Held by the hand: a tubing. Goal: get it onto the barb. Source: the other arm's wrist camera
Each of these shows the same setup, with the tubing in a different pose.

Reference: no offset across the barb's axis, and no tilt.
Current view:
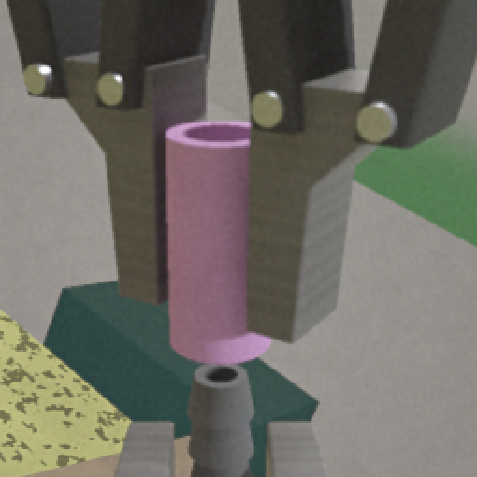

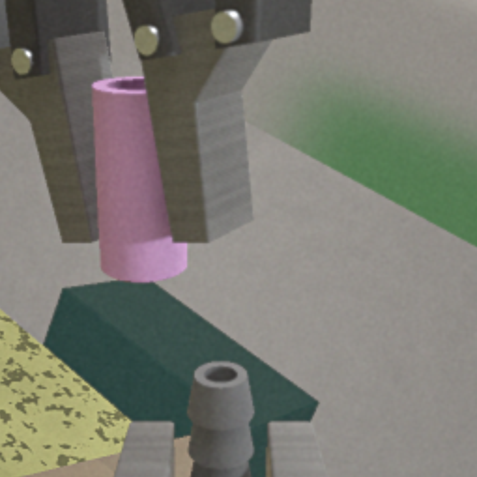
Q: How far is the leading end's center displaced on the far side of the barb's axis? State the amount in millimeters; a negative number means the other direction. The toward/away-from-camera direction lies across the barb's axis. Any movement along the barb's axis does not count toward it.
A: 26.0
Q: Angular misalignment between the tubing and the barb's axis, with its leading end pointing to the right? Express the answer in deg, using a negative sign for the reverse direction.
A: 0

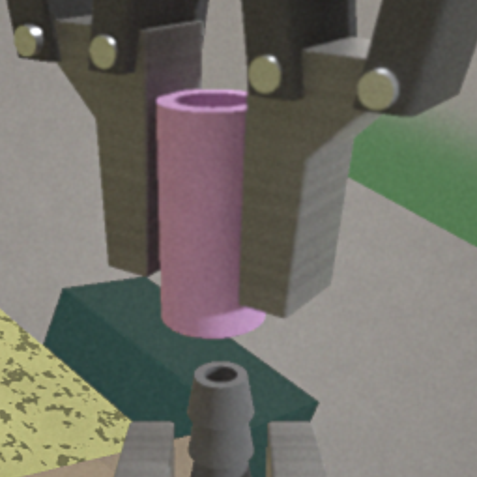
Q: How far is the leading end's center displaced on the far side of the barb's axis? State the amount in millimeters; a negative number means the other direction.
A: -2.0
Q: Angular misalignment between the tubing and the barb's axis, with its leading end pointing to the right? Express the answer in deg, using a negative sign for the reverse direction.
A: 0

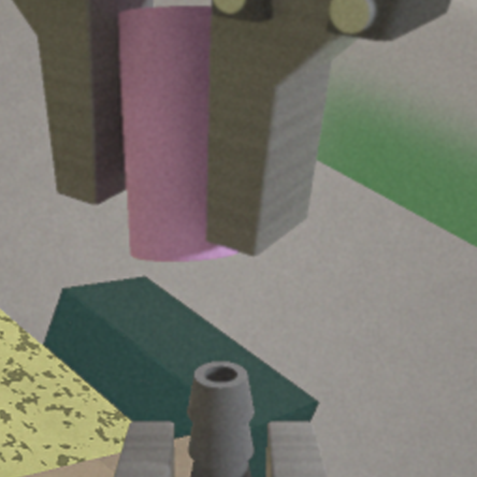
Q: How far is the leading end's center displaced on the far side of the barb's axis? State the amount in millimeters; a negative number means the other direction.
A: -8.2
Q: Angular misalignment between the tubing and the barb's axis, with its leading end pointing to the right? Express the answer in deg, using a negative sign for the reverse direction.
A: 2

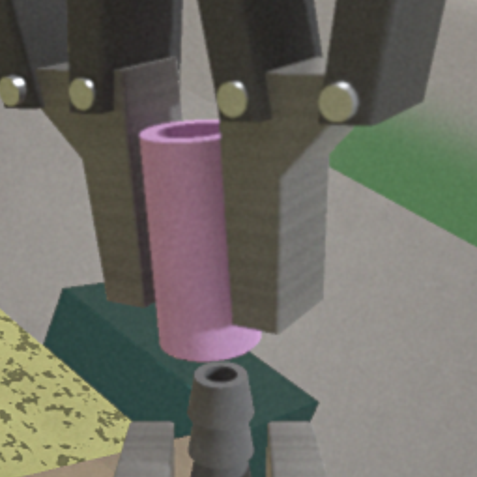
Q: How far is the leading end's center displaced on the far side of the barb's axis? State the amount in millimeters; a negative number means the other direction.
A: -0.1
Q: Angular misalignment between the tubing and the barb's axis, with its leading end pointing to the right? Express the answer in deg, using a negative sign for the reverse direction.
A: 4

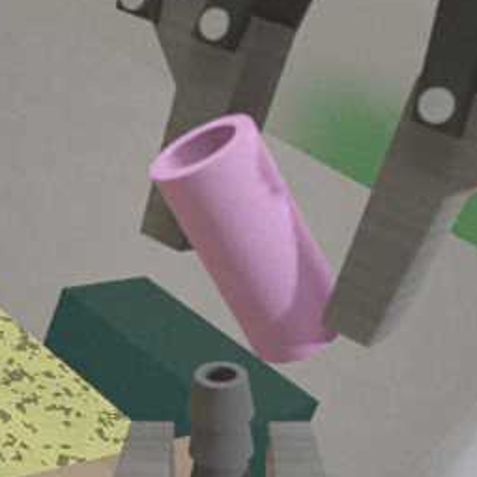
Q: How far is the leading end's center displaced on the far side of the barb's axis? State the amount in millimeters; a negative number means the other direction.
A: -2.4
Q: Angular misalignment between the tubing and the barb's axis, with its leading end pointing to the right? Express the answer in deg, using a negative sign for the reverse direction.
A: 26

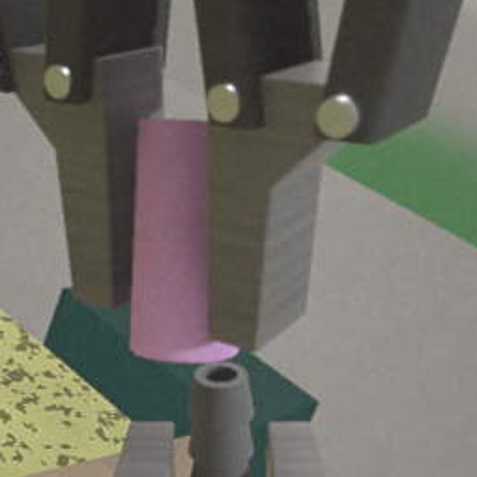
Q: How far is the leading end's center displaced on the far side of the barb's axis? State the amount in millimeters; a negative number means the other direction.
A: -8.6
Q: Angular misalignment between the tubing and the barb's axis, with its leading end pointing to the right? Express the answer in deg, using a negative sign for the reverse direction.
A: -3

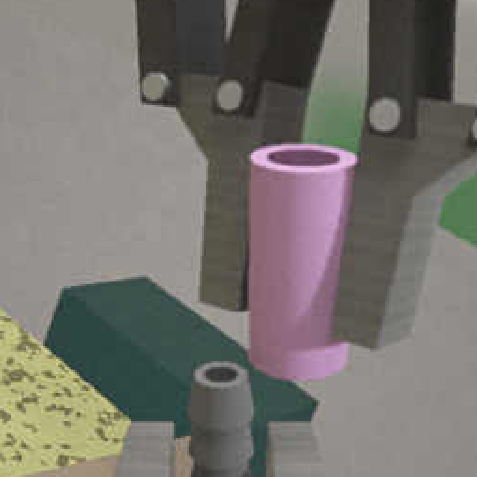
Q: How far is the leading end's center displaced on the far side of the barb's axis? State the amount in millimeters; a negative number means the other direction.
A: 3.8
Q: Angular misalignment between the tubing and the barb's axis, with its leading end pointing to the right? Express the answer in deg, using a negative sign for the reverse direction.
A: 0
